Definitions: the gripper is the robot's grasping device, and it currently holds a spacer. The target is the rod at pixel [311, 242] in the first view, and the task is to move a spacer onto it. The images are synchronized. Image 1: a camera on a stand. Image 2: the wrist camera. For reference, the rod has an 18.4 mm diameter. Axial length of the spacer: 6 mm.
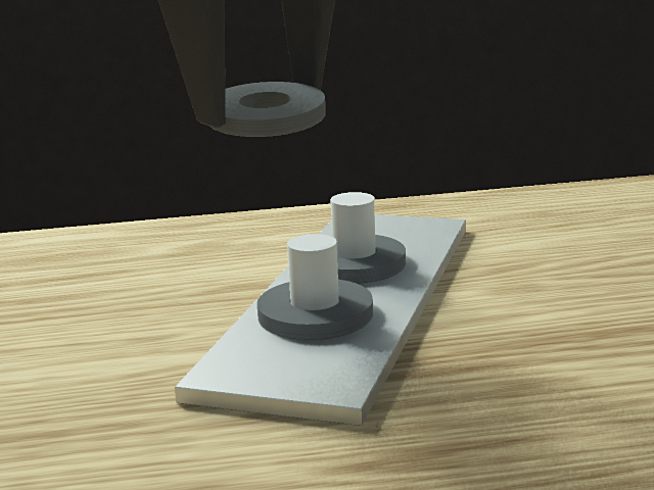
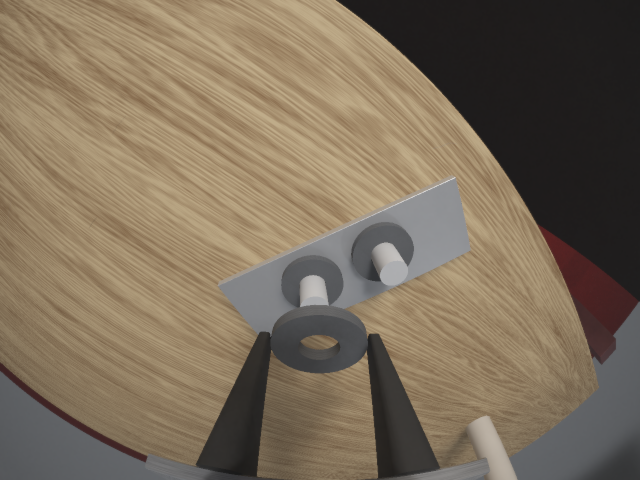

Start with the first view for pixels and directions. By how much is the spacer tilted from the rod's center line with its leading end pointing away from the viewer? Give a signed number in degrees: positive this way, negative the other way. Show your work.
If it were straight, the spacer would be seen about 78° from end-on
It's seen about 71° from end-on
Its tail end leans 78 - 71 = 7° toward the viewer, so its leading end points away from the viewer
Answer: 7
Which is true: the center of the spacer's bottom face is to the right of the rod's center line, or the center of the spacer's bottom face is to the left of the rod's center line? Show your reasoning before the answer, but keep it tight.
Leading end at (266, 116), rod at (311, 242)
Gap along the axis ≈ 45.5 mm
Pushed straight on, it lands at (273, 232)
Its miss has a component of 37.6 px to the left
Scale that way ≈ 2.64 px/mm
Offset = 37.6 / 2.64 = 14.2 mm
Answer: Left
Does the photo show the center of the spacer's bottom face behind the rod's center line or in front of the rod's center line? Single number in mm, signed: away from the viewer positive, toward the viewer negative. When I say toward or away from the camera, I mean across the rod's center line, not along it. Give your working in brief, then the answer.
The first view: leading end at (266, 116), rod at (311, 242)
The second view: leading end at (319, 337), rod at (314, 307)
Let g be the gap along the axis, d the offset away from the first view's camera, and s the offset to the right in the first view
s ≈ -14.2 mm
In the first view it looks 47.4 mm out along the axis: 0.94 g + 0.34 d + 0.01 s = 47.4
In the second view it looks 14.3 mm out along the axis: 0.65 g - 0.51 d + 0.56 s = 14.3
Solving: g = 45.4 mm, d = 14.3 mm
Answer: 14.3
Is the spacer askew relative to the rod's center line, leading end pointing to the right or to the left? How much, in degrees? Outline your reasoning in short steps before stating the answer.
Leading end at (266, 116)
10 mm back along its center line: (264, 90)
If it were straight, that would be at (264, 89)
The difference has a component of 0.1 px to the left
At about 2.74 px/mm, that's 0.1 / 2.74 = 0.0 mm
Its tail end leans asin(0.0 / 10) = 0° that way
Answer: 0 degrees
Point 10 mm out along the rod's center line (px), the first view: (310, 216)
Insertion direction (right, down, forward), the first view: [0.04, 0.94, 0.34]
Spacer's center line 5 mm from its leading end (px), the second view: (319, 345)
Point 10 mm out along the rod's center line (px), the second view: (315, 318)
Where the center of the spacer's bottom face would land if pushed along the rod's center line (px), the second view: (313, 282)
